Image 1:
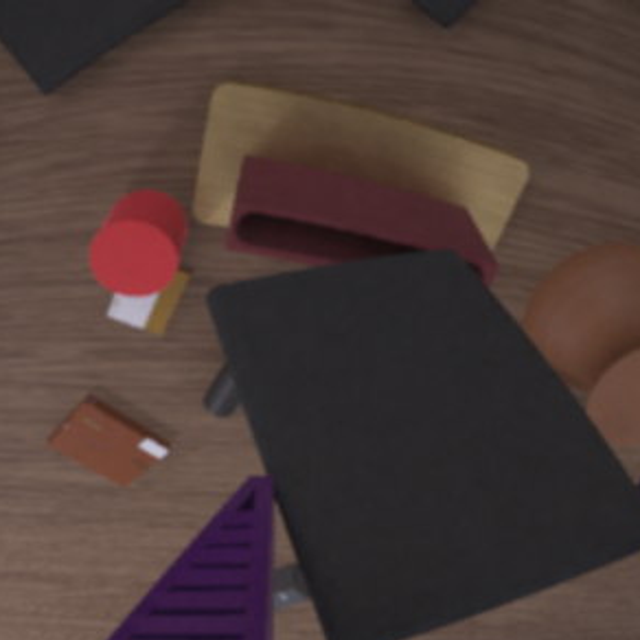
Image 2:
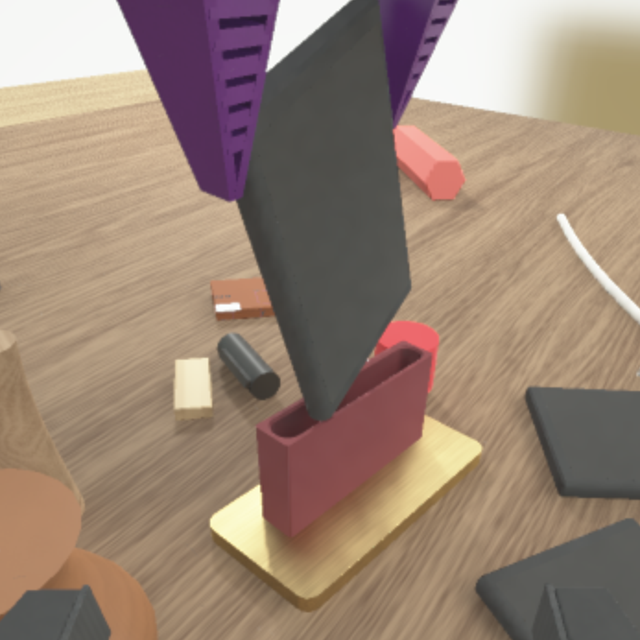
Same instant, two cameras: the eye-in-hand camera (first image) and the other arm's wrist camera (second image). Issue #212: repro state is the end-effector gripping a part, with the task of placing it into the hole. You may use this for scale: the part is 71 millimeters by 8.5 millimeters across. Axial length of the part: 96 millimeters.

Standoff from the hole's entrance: 11.3 mm
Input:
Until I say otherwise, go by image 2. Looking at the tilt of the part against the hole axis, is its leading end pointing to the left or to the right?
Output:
Right
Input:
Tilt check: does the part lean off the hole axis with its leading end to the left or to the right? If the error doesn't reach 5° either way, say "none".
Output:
Right
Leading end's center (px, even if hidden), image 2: (364, 347)
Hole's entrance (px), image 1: (367, 253)
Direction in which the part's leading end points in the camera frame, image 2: [0.14, 0.63, 0.77]
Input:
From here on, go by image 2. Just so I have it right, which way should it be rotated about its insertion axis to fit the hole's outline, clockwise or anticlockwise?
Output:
Clockwise
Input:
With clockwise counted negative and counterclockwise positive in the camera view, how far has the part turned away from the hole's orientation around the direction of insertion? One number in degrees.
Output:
+14°
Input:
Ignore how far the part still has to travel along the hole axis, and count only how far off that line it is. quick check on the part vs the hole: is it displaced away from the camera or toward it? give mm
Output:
away from the camera, 8.0 mm
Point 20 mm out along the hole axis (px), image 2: (355, 336)
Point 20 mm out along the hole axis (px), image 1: (374, 290)
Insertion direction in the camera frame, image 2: [-0.05, 0.80, 0.60]
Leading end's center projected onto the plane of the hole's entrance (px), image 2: (362, 374)
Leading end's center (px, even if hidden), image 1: (338, 274)
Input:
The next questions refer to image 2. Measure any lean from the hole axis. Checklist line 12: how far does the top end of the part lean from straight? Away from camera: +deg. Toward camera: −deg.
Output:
-14°
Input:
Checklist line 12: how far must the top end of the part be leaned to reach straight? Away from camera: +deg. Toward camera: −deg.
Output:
14°
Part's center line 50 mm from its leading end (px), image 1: (419, 405)
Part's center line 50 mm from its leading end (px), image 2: (338, 222)
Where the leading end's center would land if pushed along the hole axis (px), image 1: (335, 254)
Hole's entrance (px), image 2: (352, 386)
